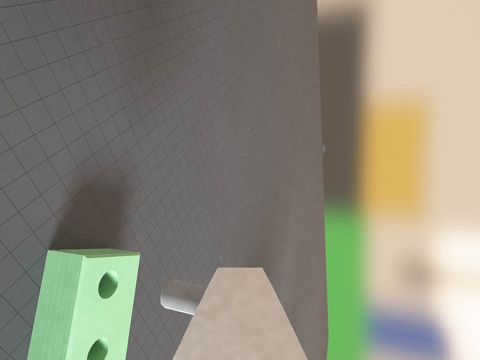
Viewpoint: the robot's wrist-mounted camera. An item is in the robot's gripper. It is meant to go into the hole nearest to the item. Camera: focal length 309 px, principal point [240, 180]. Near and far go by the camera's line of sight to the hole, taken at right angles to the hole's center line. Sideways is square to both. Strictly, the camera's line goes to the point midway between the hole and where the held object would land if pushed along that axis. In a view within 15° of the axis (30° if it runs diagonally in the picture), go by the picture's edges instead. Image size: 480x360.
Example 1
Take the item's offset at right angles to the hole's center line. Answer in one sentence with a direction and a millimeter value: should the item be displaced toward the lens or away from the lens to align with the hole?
It should be displaced 1 mm toward the lens.

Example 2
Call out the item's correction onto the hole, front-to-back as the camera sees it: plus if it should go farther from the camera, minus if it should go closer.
-1 mm

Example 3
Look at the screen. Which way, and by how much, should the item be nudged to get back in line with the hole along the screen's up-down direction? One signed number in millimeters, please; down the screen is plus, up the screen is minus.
+1 mm

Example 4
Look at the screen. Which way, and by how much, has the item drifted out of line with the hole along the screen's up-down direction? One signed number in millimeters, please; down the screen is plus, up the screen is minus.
-1 mm

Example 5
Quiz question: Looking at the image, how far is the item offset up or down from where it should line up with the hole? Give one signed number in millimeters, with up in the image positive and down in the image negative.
+1 mm
